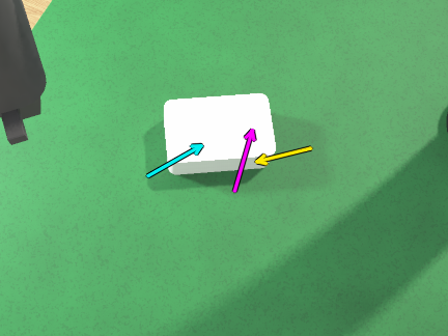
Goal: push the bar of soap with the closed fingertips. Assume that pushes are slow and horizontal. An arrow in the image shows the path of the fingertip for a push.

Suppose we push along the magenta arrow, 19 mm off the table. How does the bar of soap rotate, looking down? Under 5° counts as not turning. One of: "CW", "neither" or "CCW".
CCW
